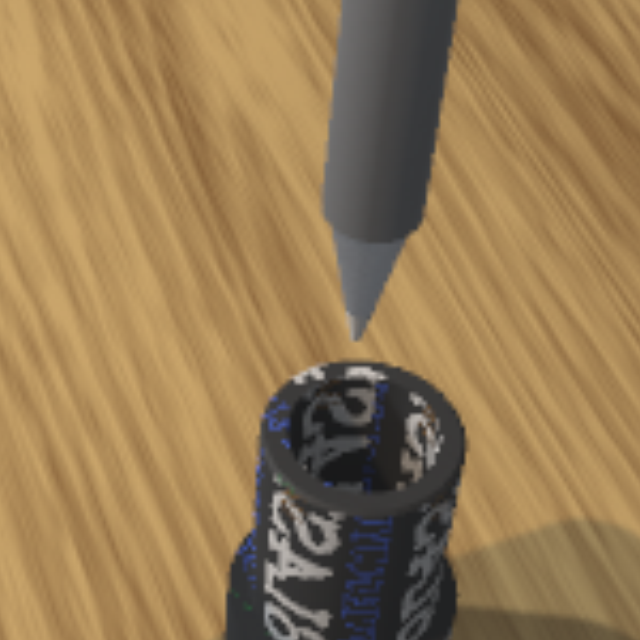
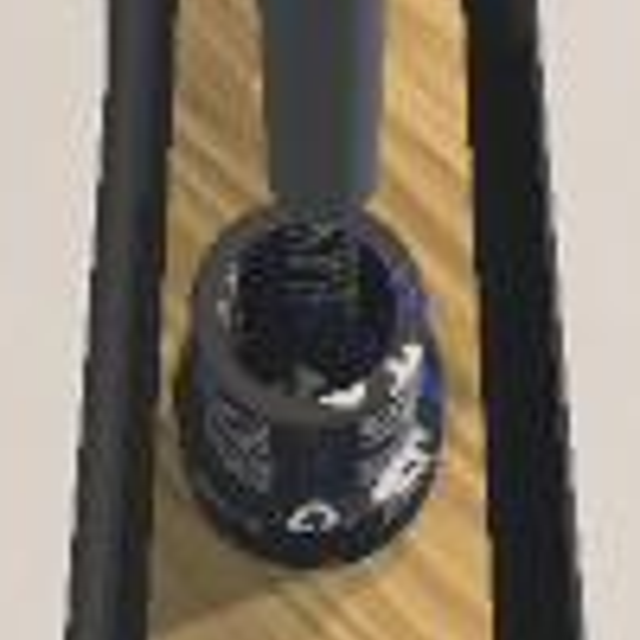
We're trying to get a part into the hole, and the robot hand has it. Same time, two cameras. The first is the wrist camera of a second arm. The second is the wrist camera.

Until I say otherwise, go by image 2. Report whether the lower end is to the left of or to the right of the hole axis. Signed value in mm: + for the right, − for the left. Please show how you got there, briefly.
Lower end at (323, 229), hole at (308, 309)
Gap along the axis ≈ 12.7 mm
Pushed straight in, it lands at (323, 283)
Its miss has a component of 14.8 px to the right
Scale that way ≈ 13.69 px/mm
Offset = 14.8 / 13.69 = 1.1 mm
So: 1.1

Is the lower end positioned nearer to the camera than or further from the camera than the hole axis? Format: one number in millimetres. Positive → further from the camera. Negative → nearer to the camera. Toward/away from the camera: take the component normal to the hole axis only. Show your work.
Image 2: lower end at (323, 229), hole at (308, 309)
Image 1: lower end at (355, 338), hole at (363, 433)
Let g be the gap along the axis, d the offset away from image 2's camera, and s the offset to the right in image 2
s ≈ 1.1 mm
In image 2 it looks 5.4 mm out along the axis: 0.28 g + 0.96 d - 0.01 s = 5.4
In image 1 it looks 7.2 mm out along the axis: 0.66 g - 0.72 d + 0.23 s = 7.2
Solving: g = 12.6 mm, d = 1.9 mm
So: 1.9
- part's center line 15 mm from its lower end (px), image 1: (374, 192)
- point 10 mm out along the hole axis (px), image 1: (374, 351)
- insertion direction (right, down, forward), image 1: [-0.07, 0.64, 0.77]
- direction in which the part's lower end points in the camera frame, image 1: [-0.08, 0.65, 0.76]
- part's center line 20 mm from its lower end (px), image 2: (323, 137)
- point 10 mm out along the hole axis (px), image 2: (308, 268)
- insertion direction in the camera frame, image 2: [0.00, 0.49, 0.87]
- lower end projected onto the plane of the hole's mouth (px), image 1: (342, 444)
